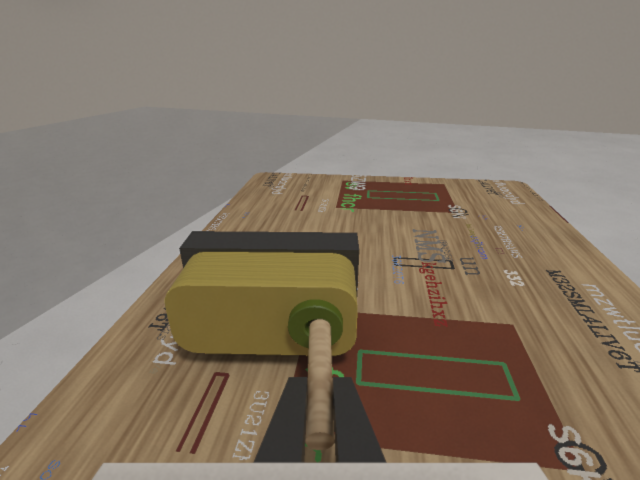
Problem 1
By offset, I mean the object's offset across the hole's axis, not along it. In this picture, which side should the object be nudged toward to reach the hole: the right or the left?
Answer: It should be nudged toward the left.
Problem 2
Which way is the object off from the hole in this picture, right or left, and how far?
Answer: Right, 1.7 mm
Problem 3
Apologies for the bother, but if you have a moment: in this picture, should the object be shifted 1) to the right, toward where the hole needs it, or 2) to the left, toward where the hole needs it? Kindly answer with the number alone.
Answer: 2
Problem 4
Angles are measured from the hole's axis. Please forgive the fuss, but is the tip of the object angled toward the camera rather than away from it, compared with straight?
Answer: Yes
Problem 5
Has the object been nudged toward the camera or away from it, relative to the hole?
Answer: Toward it
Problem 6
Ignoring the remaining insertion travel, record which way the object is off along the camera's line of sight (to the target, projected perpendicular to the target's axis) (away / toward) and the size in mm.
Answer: Toward, 6.6 mm
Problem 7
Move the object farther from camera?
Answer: Yes
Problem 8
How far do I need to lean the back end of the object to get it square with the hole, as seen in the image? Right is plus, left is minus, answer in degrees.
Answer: -2°
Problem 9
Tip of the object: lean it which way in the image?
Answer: Right
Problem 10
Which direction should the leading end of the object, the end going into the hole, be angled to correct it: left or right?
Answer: right
